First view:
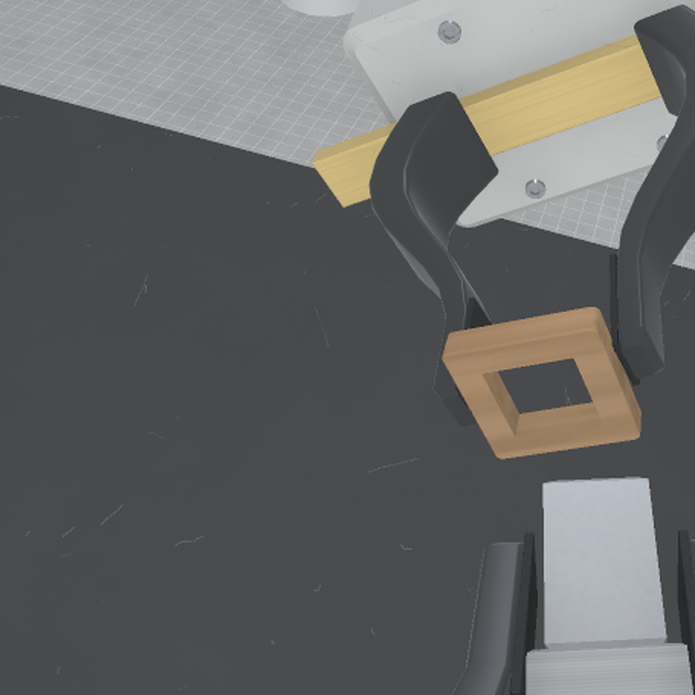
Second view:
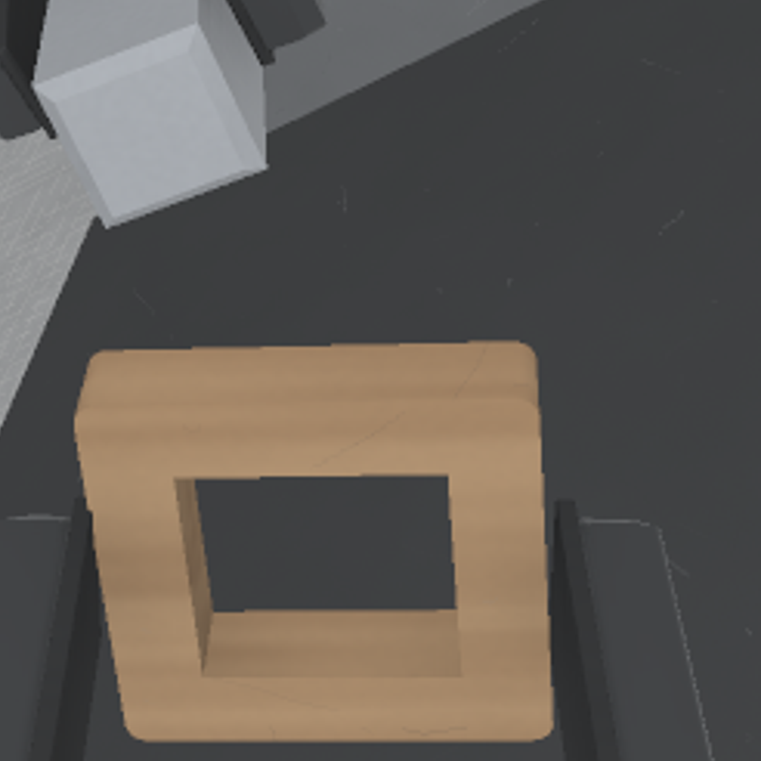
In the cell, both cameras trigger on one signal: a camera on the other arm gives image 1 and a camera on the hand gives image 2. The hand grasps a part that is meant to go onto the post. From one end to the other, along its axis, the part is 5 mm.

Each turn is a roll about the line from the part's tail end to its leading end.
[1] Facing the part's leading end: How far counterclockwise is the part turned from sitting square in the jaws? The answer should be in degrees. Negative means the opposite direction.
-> -4.7
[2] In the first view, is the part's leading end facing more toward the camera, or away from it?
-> Toward
